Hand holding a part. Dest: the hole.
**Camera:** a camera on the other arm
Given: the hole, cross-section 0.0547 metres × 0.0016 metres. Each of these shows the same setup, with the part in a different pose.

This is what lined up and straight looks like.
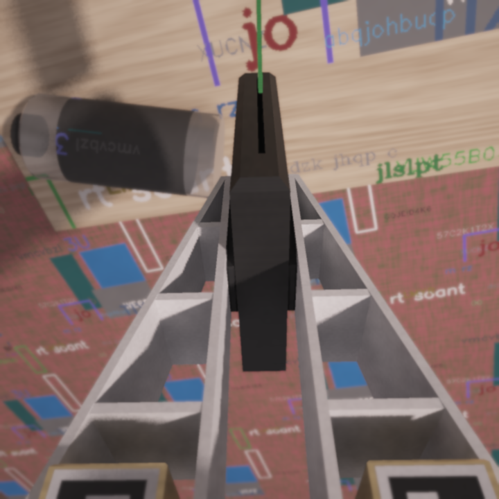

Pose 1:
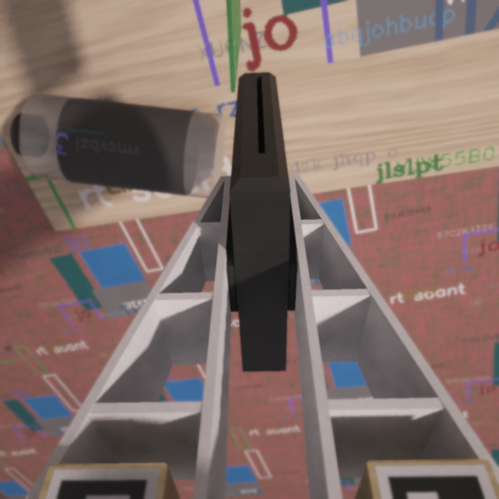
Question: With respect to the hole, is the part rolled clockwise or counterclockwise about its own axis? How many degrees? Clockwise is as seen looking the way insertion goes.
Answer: 0°
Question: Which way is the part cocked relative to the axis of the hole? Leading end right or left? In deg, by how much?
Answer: Left, 1°
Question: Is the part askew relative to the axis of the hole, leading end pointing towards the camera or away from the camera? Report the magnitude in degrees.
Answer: 0°
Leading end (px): (237, 55)

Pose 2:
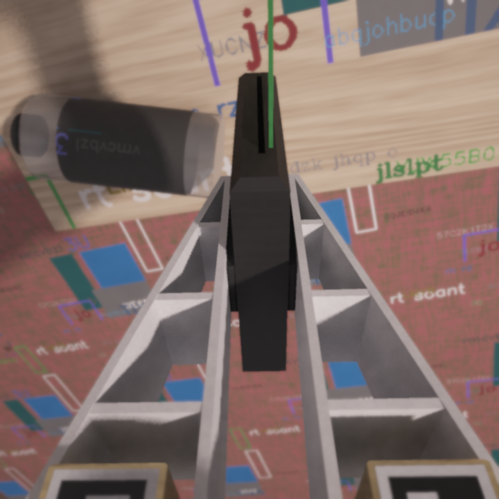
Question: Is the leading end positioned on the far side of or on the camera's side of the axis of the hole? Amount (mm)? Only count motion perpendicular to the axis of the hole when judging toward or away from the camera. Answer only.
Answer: 0 mm
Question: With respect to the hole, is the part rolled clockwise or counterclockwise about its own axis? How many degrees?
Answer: Clockwise, 2°
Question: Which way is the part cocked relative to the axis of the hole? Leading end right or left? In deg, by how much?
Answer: 0°
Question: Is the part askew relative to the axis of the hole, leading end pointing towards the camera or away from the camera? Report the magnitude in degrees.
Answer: 0°
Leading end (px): (271, 103)

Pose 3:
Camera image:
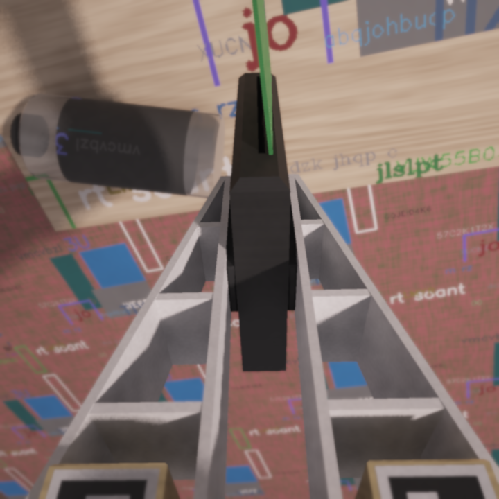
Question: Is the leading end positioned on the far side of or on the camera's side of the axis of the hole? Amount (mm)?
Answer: Camera's side, 2 mm
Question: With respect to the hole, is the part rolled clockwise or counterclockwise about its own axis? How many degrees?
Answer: Clockwise, 2°
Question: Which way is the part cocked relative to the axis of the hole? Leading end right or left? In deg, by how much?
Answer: Right, 5°
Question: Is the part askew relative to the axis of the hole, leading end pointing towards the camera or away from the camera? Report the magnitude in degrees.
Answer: Away, 1°
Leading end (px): (270, 107)

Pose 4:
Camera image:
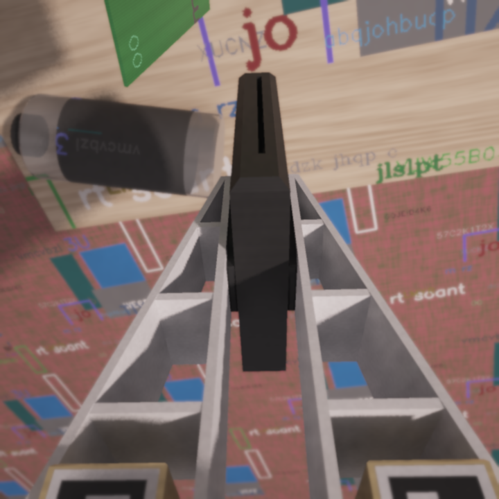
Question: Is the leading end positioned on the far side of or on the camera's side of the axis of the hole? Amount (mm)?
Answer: Far side, 4 mm
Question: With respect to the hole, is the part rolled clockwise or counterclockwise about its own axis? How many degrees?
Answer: Clockwise, 15°
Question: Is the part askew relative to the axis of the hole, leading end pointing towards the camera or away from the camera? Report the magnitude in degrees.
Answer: Away, 5°
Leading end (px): (174, 42)

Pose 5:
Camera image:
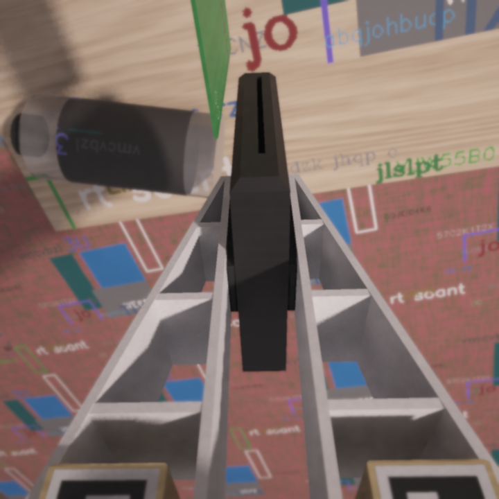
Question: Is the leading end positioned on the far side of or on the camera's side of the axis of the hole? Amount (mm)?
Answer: Far side, 3 mm
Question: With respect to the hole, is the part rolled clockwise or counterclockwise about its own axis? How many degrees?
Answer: Clockwise, 2°
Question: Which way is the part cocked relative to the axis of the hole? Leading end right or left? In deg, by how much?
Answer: Right, 4°
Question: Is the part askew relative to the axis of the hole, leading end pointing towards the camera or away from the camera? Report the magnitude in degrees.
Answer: Away, 6°
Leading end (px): (224, 87)

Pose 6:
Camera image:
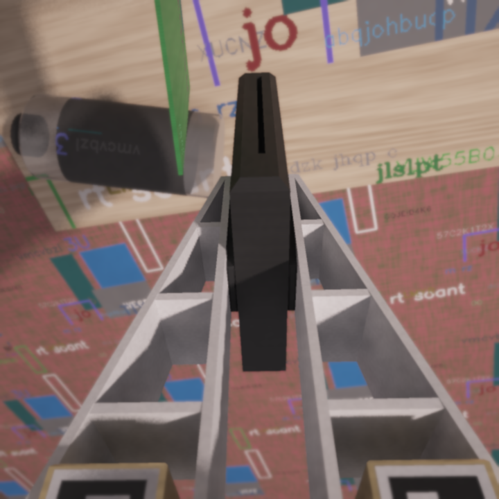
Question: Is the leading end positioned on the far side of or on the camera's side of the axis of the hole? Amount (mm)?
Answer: Camera's side, 9 mm
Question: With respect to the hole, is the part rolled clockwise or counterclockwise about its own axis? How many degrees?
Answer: Counterclockwise, 5°
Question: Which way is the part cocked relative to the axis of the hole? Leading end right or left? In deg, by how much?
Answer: Left, 1°
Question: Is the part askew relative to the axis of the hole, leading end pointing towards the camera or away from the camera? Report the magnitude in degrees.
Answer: 0°
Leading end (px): (185, 123)

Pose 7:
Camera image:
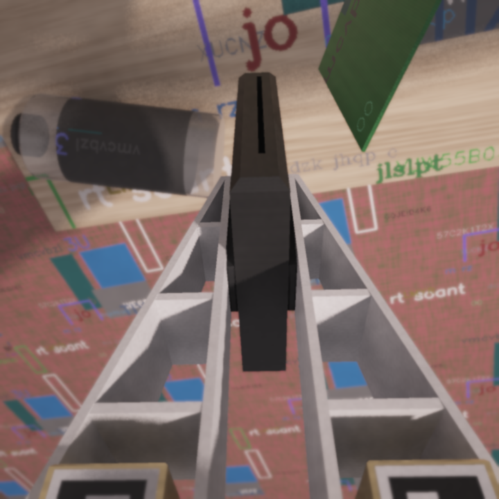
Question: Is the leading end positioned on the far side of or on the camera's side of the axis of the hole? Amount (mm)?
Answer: Camera's side, 6 mm
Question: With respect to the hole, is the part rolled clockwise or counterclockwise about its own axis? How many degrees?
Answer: Counterclockwise, 3°
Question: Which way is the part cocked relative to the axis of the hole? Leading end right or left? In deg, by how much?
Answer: Left, 19°
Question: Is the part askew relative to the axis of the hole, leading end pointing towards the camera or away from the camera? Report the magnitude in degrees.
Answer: Towards, 2°
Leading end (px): (336, 103)
